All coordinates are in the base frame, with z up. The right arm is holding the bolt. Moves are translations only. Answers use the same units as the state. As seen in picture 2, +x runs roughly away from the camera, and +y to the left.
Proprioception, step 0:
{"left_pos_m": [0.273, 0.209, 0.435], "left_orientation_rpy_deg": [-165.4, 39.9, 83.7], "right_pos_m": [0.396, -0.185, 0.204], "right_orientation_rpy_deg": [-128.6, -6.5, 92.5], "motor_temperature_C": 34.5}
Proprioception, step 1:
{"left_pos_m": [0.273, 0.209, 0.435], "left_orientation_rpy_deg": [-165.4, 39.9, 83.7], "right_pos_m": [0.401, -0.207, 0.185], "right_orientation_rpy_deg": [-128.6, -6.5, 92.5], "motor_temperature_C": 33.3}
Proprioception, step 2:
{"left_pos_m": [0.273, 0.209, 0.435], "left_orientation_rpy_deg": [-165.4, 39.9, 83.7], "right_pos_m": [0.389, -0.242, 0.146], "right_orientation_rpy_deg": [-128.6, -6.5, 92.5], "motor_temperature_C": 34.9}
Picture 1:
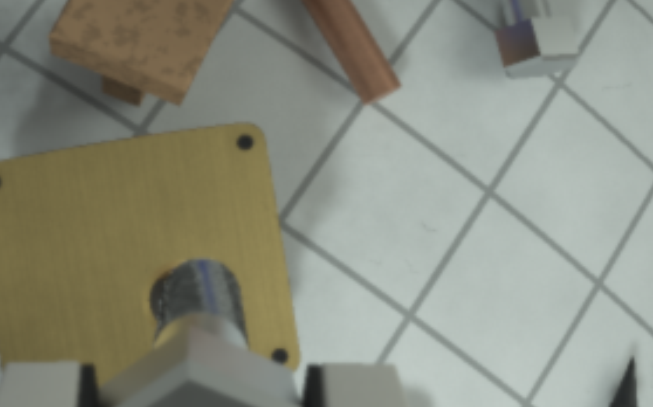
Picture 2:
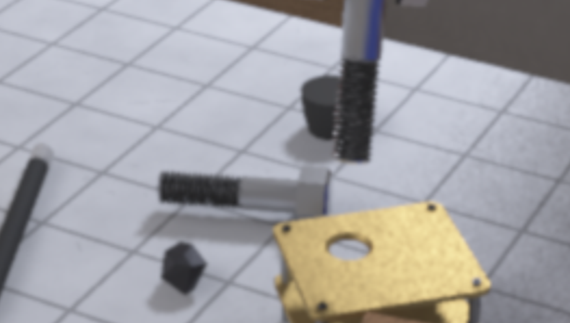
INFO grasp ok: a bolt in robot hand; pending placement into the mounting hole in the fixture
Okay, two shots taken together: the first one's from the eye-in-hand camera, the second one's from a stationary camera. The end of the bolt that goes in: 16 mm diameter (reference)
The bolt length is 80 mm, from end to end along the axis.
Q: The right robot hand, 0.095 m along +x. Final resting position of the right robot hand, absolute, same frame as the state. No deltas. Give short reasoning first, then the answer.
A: Now at [0.389, -0.242, 0.146]
Move by [0.095, 0.000, 0.000]
x: 0.389 + 0.095 = 0.484
y: -0.242 + 0.000 = -0.242
z: 0.146 + 0.000 = 0.146
Answer: [0.484, -0.242, 0.146]

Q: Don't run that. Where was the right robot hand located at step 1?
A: [0.401, -0.207, 0.185]

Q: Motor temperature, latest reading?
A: 34.9 C
